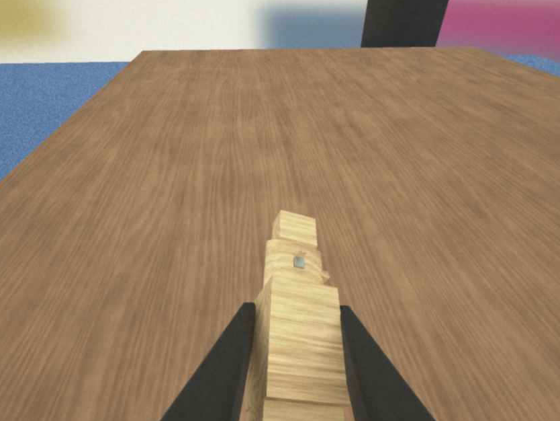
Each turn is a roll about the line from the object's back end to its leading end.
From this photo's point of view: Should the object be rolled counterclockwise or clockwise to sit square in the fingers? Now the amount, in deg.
Counterclockwise, 20.3°
